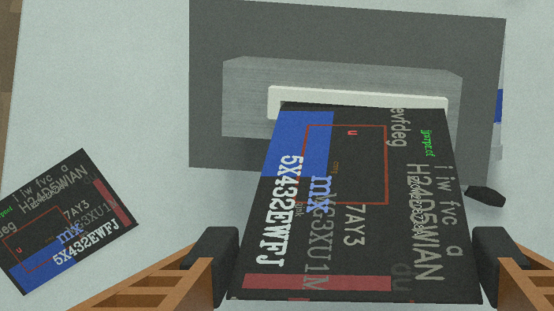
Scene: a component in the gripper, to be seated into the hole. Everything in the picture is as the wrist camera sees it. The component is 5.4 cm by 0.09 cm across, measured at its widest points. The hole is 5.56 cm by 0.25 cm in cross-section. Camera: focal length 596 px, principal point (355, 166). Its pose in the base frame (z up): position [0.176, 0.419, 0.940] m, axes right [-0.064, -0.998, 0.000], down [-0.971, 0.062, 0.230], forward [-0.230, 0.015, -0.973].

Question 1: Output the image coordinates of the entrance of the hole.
(357, 109)

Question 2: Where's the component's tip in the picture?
(362, 108)

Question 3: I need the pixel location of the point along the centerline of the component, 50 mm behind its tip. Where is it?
(358, 198)

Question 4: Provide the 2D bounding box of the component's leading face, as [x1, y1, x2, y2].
[284, 106, 440, 110]

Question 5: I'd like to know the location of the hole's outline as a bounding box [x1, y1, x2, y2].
[280, 100, 434, 117]

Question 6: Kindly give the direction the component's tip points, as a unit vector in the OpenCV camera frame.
[0.03, -0.55, 0.83]

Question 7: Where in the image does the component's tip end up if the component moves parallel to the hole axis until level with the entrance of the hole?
(361, 101)

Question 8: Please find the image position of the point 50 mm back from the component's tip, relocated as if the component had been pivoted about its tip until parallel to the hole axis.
(364, 135)

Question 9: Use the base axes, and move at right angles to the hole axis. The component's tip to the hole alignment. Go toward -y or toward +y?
+y

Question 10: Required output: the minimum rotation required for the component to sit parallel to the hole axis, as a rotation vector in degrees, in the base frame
[3, 20, 0]

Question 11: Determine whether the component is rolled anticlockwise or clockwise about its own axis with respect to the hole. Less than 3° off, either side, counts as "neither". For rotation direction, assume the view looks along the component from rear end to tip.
anticlockwise

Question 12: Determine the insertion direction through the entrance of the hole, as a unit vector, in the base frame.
[0.00, 0.00, -1.00]

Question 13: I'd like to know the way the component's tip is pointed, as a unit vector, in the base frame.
[0.34, -0.05, -0.94]

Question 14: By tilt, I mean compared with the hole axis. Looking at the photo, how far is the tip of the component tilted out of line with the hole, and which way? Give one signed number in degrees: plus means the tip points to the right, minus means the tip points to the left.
1.7°

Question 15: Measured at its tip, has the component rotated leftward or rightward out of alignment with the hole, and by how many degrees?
Rightward, 1.7°

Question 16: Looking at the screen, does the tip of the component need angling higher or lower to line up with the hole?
Lower

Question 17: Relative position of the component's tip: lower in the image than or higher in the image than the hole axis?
higher
